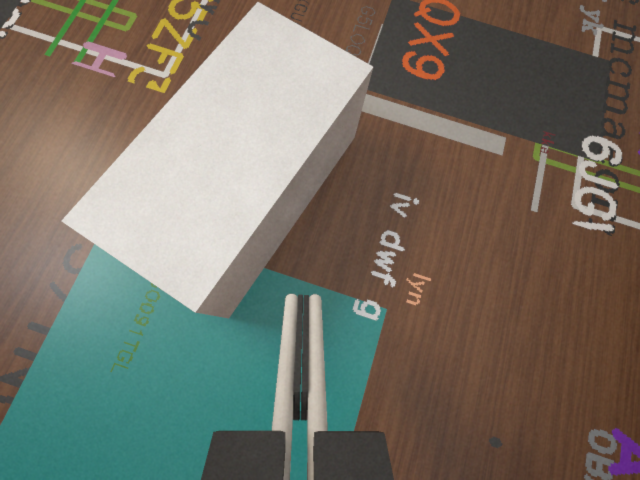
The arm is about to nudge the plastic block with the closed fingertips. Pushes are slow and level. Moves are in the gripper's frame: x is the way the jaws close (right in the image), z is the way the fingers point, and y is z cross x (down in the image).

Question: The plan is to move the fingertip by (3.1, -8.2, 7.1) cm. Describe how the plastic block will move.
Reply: It slides along with almost no turn.

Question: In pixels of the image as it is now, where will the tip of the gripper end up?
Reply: (381, 57)

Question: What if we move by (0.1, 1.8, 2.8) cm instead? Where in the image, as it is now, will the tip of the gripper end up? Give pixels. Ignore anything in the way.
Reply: (305, 301)

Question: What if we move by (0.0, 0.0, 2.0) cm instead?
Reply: (304, 276)
